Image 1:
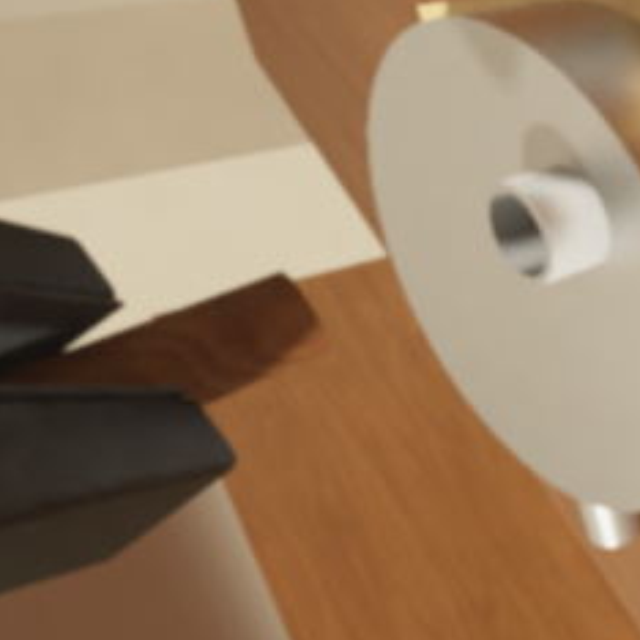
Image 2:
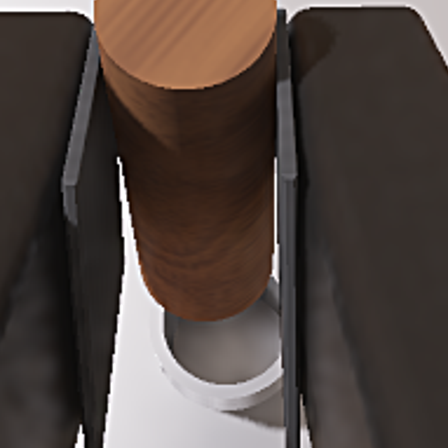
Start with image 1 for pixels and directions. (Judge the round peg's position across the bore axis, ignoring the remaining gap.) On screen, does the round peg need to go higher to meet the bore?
Yes

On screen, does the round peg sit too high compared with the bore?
No

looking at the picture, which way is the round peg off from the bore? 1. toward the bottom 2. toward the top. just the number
1

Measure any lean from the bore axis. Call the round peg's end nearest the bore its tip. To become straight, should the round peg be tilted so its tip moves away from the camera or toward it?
It should be tilted so its tip moves away from the camera.

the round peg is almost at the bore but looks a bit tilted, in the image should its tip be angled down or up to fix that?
its tip should be angled down.
